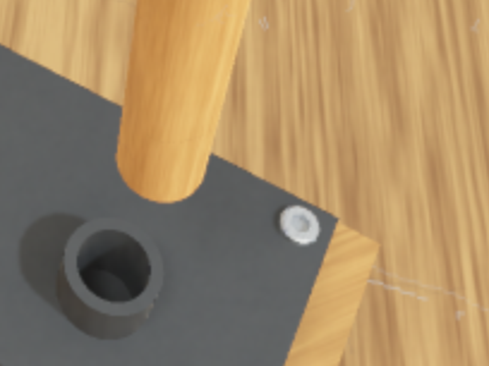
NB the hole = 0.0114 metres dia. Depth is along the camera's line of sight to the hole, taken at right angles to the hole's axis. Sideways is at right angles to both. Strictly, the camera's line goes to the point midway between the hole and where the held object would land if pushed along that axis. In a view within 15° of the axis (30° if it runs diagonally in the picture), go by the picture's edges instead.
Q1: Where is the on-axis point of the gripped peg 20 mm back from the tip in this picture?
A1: (175, 85)
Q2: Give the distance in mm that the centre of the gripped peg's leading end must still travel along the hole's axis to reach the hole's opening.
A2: 41.2 mm
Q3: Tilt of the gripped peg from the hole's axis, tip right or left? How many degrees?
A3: 5° right
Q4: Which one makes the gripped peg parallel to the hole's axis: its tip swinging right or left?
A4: left
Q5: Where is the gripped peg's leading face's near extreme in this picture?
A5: (145, 198)
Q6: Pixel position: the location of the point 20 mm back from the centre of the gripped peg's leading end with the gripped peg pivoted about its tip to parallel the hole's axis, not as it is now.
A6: (191, 84)
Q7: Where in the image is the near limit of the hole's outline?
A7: (100, 298)
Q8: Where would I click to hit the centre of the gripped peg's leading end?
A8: (160, 160)
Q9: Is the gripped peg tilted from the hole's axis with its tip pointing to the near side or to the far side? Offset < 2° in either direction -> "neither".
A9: far side
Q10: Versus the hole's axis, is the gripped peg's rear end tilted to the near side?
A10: yes
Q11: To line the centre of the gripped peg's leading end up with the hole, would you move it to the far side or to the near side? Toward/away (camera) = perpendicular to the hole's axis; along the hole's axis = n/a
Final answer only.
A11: far side
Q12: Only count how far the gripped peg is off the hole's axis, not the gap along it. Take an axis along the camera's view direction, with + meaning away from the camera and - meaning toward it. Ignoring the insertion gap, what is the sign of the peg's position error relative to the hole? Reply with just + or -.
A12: -
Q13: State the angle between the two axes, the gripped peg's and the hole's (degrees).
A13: 5
